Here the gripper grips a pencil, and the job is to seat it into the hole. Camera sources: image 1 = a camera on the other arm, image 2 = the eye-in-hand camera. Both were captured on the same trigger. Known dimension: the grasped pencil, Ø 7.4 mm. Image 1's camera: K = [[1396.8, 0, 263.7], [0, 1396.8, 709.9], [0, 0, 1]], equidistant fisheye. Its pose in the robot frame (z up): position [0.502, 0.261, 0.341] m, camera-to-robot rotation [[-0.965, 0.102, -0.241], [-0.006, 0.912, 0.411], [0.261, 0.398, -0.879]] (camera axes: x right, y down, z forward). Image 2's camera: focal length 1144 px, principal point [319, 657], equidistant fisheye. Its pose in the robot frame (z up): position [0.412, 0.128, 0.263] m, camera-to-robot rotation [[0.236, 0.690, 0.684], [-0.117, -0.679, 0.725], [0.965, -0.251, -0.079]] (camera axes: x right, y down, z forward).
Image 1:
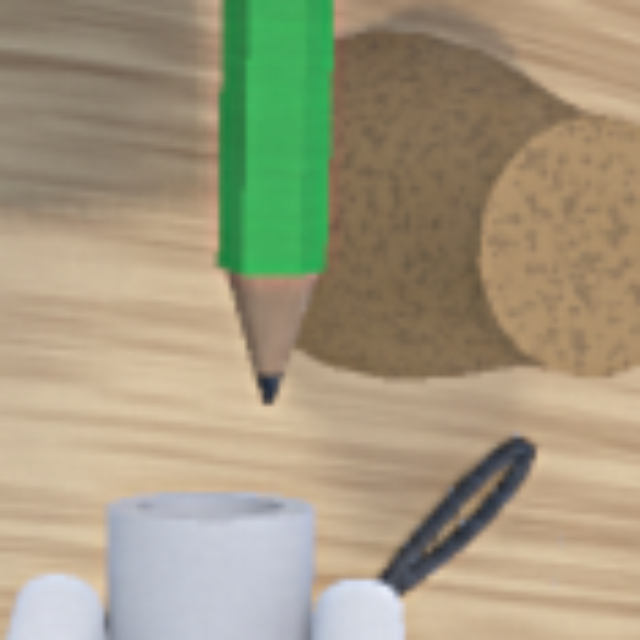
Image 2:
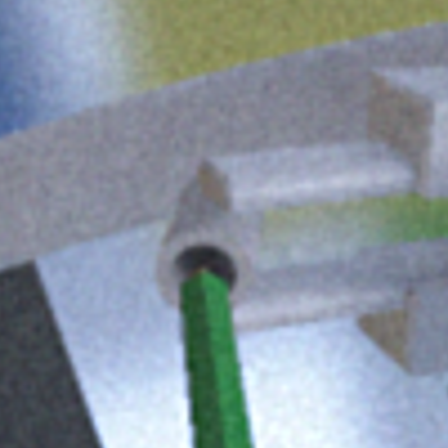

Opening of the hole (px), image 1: [210, 505]
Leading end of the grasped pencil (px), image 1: [268, 404]
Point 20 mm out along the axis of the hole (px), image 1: [213, 223]
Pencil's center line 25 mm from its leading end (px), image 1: [277, 46]
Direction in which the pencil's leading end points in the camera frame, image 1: [-0.02, 0.90, 0.43]
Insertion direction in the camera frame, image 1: [-0.01, 0.96, 0.28]
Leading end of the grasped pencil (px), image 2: [199, 269]
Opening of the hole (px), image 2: [203, 274]
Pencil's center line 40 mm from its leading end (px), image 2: [216, 403]
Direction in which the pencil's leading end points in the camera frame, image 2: [-0.14, -0.67, 0.73]
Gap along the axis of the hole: 0.73 cm
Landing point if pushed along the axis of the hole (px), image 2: [205, 250]
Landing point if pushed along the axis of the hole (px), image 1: [266, 506]
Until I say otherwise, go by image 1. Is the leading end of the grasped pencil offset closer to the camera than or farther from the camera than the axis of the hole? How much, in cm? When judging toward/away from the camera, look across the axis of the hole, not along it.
Closer, 0.04 cm
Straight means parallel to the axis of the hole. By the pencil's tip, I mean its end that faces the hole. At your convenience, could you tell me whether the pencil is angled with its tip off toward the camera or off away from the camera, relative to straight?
Away
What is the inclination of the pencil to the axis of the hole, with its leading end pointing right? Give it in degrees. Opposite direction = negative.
0
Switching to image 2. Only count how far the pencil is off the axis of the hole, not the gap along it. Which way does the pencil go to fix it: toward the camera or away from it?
Away from the camera, 3.9 mm.
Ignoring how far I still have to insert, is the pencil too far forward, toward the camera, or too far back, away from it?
It's too far forward.
